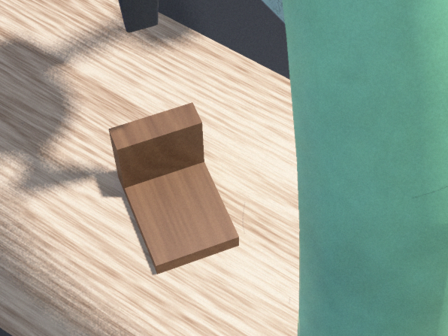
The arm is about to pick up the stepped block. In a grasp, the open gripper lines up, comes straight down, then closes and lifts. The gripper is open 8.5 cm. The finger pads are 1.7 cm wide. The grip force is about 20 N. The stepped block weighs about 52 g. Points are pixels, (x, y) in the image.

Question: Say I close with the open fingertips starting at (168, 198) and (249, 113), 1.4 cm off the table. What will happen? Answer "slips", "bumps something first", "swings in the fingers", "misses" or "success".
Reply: slips
